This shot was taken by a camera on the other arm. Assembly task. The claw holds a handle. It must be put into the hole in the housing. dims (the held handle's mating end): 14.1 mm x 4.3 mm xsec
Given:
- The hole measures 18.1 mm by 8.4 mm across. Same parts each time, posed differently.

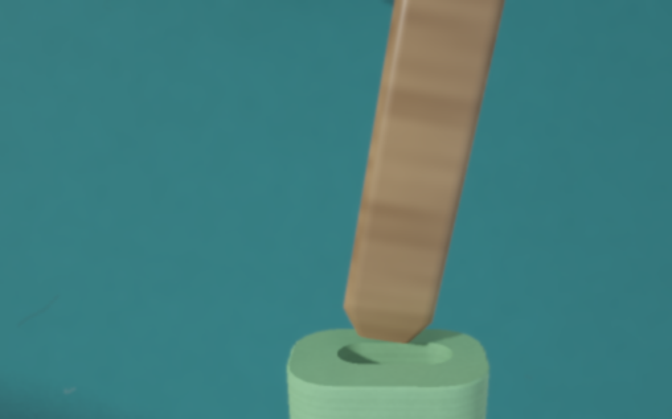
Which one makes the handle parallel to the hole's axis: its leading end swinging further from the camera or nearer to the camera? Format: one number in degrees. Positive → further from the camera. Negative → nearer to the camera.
+1.0
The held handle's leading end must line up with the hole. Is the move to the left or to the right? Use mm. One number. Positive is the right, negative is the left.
+1.8
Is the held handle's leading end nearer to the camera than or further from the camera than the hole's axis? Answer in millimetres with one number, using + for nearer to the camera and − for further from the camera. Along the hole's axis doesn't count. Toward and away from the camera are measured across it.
-1.6
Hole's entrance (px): (394, 353)
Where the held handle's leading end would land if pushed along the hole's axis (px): (383, 349)

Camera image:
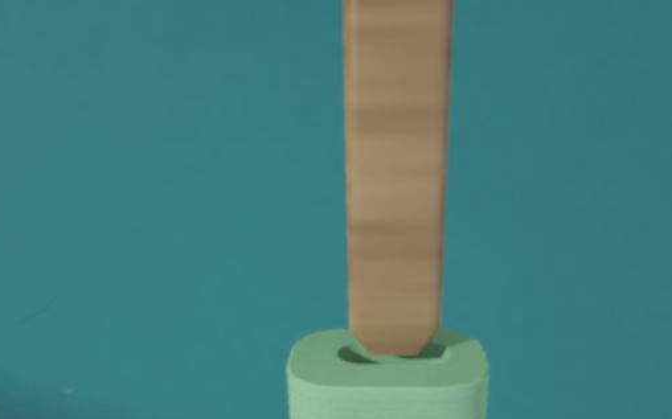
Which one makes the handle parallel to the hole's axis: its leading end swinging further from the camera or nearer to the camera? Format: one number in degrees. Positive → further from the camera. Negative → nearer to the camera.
0.0
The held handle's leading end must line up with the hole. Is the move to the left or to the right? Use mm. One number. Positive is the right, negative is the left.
0.0
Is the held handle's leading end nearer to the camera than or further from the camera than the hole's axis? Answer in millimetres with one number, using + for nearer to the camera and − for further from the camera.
0.0
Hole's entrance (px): (394, 353)
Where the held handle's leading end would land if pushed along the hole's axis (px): (394, 353)

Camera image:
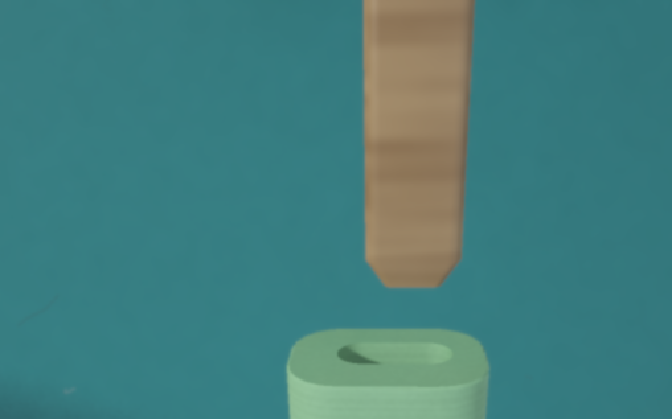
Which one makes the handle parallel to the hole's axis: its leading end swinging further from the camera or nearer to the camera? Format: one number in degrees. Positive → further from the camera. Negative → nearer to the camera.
0.0
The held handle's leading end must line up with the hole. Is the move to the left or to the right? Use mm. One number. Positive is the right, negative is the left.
-2.6
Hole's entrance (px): (394, 353)
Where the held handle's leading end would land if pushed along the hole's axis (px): (411, 352)
